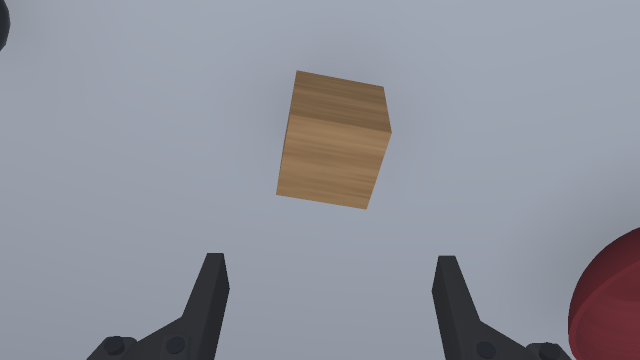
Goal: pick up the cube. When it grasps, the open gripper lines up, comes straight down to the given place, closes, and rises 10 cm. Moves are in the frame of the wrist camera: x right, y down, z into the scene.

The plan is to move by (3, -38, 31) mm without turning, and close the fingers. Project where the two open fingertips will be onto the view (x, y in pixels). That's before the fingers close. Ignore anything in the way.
(249, 153) and (422, 154)

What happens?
It's held firmly, and lifts cleanly.
